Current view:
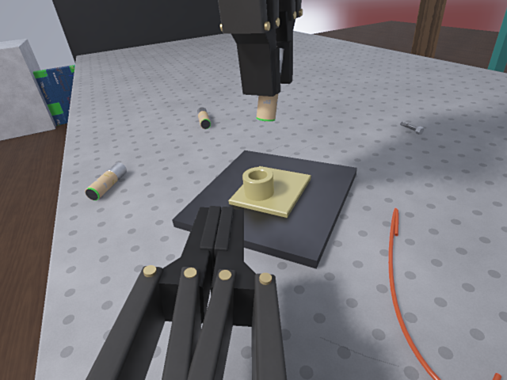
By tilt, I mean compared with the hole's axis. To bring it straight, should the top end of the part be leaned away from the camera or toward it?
Lean it 10 degrees toward the camera.

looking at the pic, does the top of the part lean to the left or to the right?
right

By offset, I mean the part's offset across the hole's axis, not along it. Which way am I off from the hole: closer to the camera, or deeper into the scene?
Deeper into the scene.

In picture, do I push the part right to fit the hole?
No
